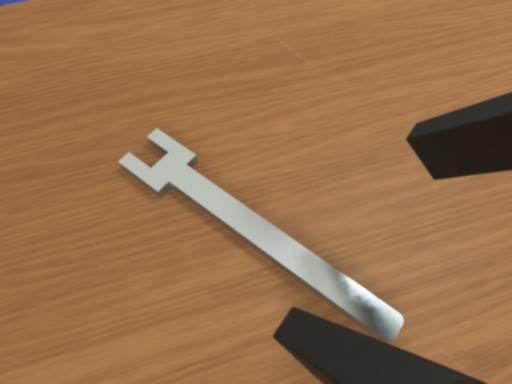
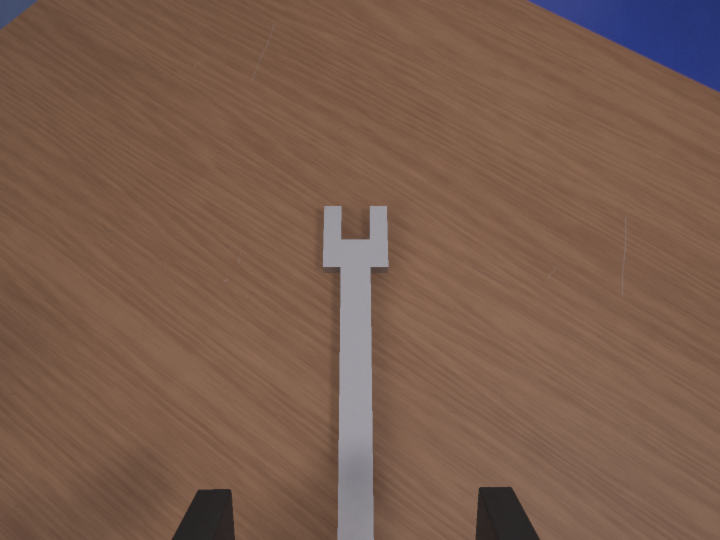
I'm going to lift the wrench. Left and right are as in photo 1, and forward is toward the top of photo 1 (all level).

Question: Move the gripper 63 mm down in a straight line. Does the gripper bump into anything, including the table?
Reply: No.
